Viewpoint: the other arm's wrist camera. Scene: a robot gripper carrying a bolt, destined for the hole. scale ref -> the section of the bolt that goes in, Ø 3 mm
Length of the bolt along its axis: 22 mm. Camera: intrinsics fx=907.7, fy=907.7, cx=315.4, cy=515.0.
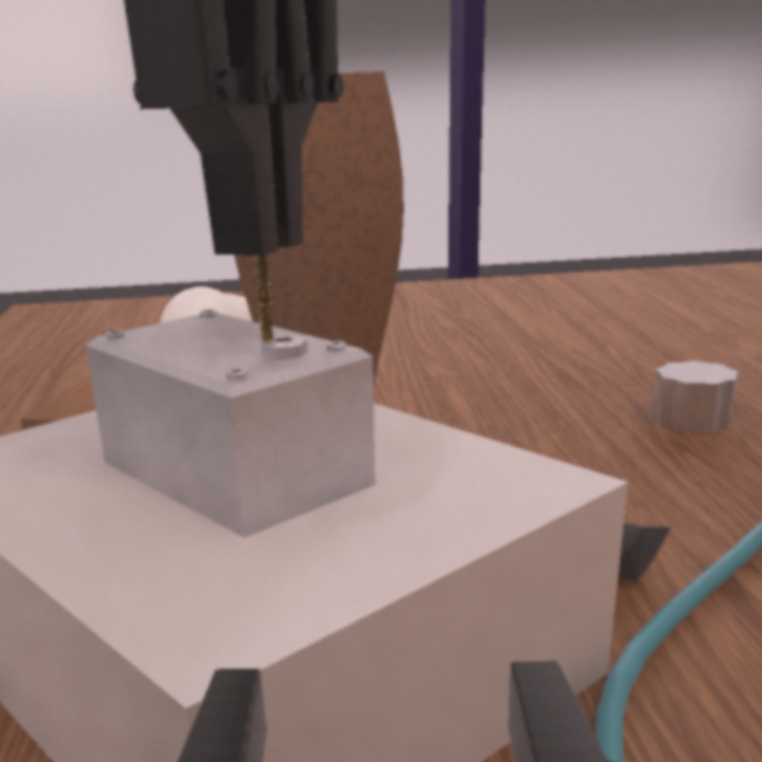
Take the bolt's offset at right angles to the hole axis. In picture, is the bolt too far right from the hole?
No

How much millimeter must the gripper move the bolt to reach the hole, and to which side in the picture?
3.6 mm to the right
